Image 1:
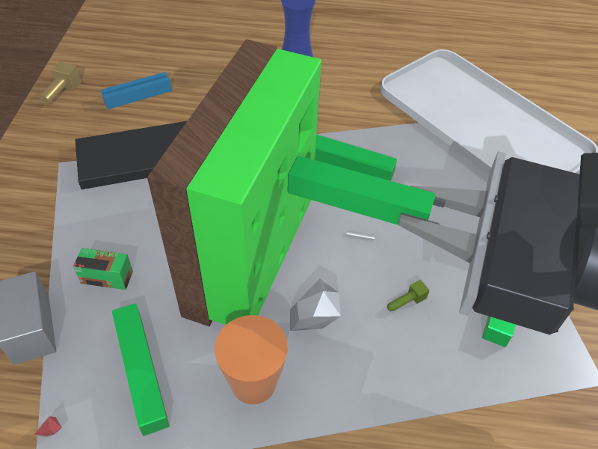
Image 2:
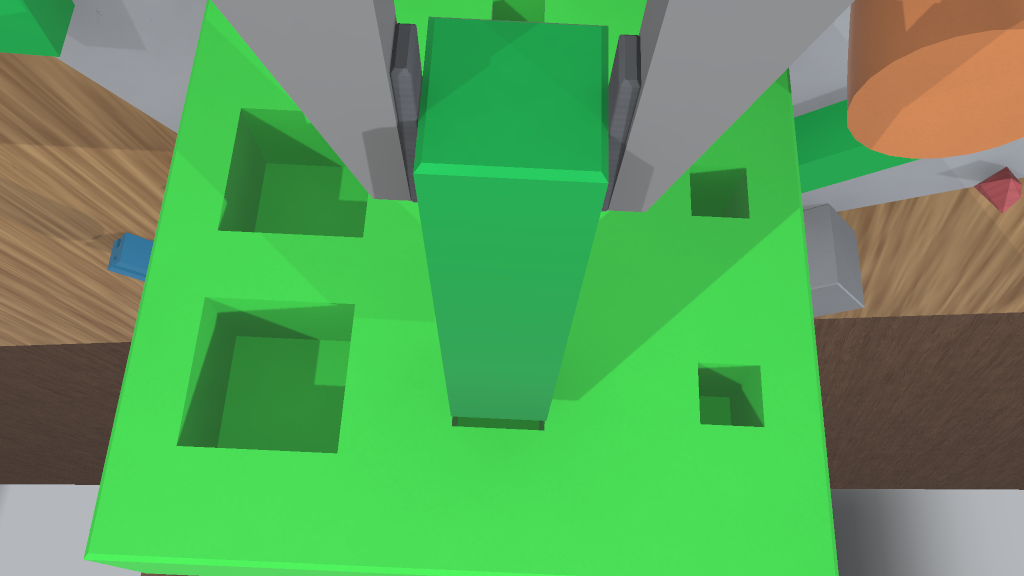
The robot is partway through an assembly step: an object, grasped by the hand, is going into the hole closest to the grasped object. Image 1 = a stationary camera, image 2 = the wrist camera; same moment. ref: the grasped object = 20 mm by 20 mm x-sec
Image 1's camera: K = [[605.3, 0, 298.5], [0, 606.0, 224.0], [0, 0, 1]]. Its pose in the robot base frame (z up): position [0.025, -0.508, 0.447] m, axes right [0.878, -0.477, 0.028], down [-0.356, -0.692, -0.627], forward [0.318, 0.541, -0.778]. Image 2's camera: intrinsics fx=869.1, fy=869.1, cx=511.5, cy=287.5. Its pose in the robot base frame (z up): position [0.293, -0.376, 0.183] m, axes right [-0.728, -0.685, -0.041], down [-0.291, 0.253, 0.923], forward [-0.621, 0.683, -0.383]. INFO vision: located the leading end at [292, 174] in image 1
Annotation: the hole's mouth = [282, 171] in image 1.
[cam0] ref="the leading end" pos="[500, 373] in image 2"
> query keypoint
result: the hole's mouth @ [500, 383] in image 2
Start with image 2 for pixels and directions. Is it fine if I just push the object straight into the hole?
Yes. It's lined up and straight, so push it straight in.
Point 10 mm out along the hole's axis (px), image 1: [295, 175]
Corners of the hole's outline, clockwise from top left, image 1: [287, 152], [287, 171], [277, 190], [277, 171]
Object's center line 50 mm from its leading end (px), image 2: [505, 283]
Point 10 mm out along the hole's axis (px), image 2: [500, 370]
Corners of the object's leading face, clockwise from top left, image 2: [460, 331], [544, 335], [542, 417], [455, 413]
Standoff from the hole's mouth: 7 mm
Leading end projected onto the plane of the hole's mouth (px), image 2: [500, 383]
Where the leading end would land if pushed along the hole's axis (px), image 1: [282, 171]
